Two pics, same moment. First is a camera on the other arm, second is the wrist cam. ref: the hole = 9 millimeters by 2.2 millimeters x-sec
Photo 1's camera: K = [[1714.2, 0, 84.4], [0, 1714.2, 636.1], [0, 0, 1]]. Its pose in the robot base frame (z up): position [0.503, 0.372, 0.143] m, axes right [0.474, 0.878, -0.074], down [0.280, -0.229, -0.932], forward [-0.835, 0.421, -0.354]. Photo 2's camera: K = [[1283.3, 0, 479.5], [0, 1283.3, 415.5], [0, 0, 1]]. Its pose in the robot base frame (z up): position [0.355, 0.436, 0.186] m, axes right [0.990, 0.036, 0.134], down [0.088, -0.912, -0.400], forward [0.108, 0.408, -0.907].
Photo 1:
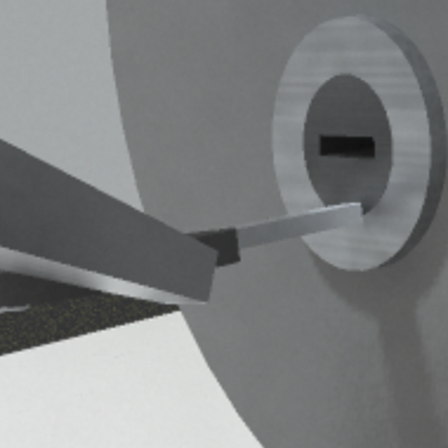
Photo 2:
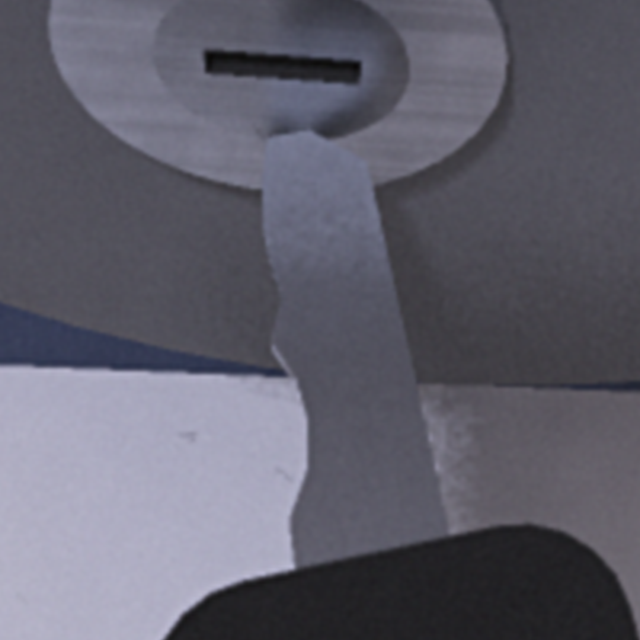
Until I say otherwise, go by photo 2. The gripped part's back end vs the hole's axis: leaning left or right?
right

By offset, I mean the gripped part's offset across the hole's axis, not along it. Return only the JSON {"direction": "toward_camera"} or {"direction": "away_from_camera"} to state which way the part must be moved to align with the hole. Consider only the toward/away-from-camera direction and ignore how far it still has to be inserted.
{"direction": "toward_camera"}

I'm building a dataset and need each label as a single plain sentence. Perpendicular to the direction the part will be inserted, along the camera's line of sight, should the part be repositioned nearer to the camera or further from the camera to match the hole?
It should be repositioned nearer to the camera.

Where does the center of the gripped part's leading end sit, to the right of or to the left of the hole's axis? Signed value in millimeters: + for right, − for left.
1

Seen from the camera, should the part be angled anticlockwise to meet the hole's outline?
No

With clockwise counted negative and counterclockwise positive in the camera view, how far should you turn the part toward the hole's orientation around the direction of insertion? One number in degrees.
-8°

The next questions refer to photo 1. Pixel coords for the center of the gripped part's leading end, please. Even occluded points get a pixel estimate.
(347, 213)

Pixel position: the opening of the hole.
(346, 146)

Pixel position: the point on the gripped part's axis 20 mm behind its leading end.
(220, 240)

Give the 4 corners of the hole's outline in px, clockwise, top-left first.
(319, 134), (374, 137), (374, 159), (320, 156)

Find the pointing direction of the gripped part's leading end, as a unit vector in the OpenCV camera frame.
[0.73, -0.29, 0.62]

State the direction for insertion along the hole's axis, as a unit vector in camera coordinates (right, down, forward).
[0.85, -0.24, 0.47]

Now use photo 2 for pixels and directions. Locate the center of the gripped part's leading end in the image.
(290, 142)

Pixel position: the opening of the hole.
(283, 66)

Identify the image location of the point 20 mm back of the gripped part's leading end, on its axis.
(348, 432)

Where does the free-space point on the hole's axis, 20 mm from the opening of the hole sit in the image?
(266, 378)

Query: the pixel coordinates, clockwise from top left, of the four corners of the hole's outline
(202, 48), (362, 59), (360, 84), (205, 73)

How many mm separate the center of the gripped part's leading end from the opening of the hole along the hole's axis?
0 mm

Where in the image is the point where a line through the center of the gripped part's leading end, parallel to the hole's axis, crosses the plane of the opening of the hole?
(290, 137)

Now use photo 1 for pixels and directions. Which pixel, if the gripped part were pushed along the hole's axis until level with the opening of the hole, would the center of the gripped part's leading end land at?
(350, 212)

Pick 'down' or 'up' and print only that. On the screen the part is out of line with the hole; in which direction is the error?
down

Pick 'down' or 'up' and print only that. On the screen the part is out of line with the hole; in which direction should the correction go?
up

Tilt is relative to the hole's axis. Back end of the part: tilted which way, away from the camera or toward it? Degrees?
Toward the camera, 12°

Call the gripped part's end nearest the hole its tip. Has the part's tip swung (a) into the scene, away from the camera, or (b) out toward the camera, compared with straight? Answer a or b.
a
